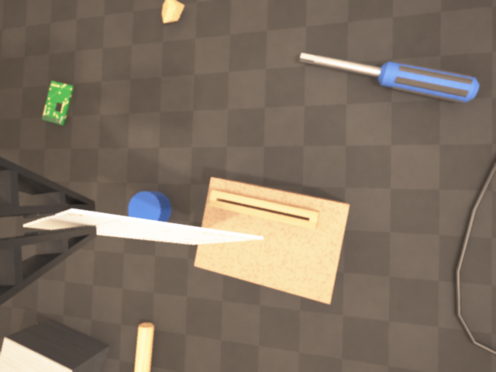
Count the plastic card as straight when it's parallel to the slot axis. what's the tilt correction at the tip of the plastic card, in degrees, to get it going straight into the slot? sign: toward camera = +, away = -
-26°

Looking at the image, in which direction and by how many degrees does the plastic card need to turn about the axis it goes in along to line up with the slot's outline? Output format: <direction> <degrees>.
clockwise 17

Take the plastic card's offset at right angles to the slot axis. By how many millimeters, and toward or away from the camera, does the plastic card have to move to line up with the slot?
19.6 mm toward the camera.

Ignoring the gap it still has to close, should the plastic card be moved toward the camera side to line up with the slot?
Yes

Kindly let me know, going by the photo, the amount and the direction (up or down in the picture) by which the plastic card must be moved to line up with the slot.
Up, 11.0 mm

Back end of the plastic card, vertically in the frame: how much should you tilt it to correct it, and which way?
19°, down
